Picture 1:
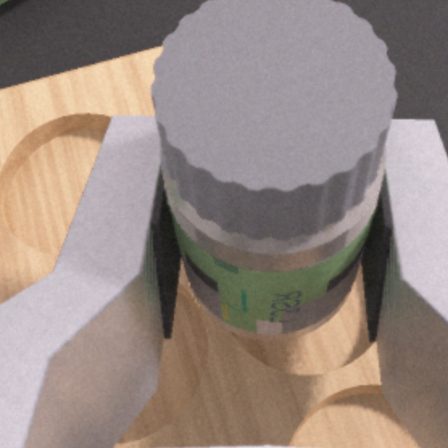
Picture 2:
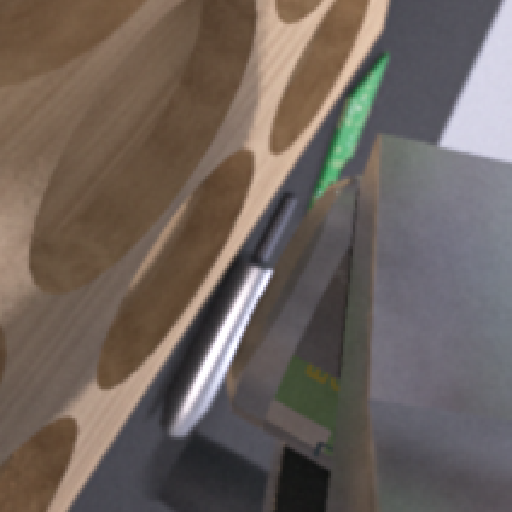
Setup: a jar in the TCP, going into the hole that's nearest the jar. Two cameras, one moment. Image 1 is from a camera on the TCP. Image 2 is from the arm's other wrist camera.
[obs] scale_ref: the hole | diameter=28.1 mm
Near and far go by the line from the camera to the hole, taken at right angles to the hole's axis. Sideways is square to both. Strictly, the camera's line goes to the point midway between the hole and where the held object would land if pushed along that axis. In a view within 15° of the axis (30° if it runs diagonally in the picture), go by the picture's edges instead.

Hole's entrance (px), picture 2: (185, 262)
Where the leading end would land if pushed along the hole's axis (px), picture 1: (270, 285)
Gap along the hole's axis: 11.7 mm
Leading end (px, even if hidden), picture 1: (271, 259)
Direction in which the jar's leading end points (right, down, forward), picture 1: [0.00, 0.52, 0.85]
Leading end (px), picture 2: (285, 278)
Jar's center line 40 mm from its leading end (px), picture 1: (273, 126)
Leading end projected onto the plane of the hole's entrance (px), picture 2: (194, 228)
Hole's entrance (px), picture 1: (304, 287)
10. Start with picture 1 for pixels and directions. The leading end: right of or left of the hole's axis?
Left
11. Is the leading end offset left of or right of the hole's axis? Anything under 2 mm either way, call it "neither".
Left
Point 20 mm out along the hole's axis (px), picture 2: (339, 347)
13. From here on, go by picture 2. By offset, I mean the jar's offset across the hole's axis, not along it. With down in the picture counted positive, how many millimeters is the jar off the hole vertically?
-3.4 mm
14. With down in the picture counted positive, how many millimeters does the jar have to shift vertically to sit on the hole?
3.4 mm
